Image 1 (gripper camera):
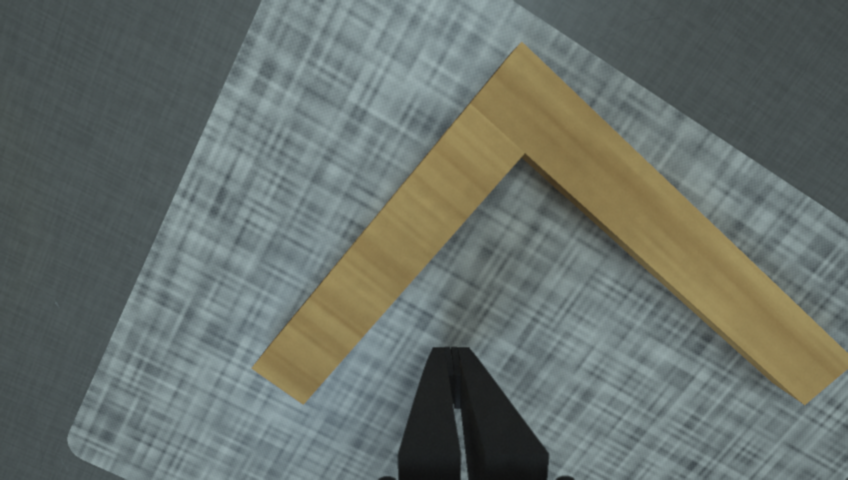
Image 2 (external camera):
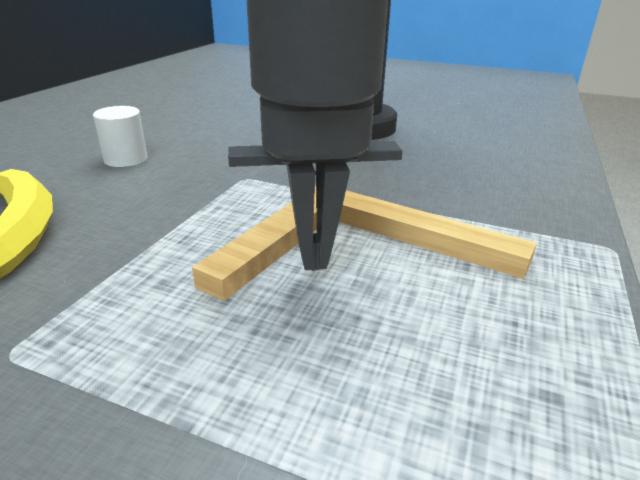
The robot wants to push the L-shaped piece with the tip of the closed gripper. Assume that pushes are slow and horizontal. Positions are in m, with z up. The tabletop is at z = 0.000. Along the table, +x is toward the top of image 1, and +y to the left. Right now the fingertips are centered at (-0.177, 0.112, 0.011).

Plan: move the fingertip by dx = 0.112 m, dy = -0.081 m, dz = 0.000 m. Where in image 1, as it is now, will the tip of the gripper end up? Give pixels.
(714, 35)

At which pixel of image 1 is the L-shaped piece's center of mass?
(545, 247)

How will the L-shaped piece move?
It slides along with almost no turn.
